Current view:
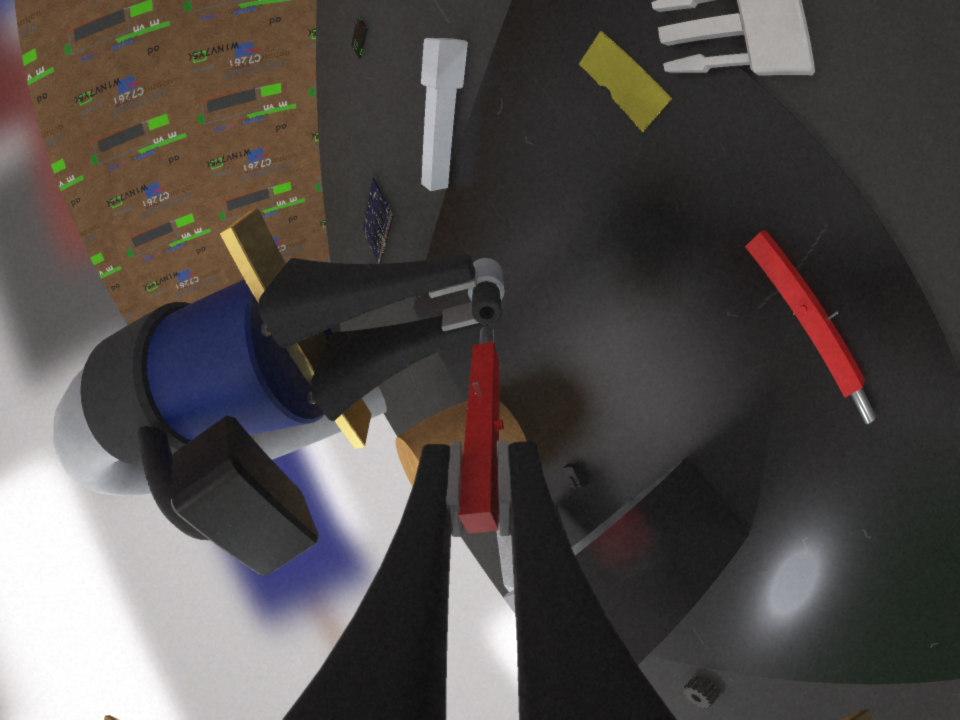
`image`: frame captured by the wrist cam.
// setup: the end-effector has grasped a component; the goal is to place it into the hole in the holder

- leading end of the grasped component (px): (487, 331)
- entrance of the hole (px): (486, 312)
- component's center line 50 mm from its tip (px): (481, 457)
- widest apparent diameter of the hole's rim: 15 px
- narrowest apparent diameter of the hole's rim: 13 px
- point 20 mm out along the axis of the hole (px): (488, 351)
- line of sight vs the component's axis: 32 deg
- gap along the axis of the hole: 6.6 mm
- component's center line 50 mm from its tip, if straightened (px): (490, 465)
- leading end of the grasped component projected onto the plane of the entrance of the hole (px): (486, 320)
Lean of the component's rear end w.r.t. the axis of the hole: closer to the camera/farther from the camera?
closer
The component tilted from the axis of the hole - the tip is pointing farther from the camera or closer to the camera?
farther
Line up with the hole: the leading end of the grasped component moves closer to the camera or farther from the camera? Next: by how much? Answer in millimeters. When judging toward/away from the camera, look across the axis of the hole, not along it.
closer, 2.8 mm
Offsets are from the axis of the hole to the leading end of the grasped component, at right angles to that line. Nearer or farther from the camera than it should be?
farther
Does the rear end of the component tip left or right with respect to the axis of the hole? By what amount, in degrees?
left, 2 deg
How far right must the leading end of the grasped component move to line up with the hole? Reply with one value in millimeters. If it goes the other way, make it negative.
0.1
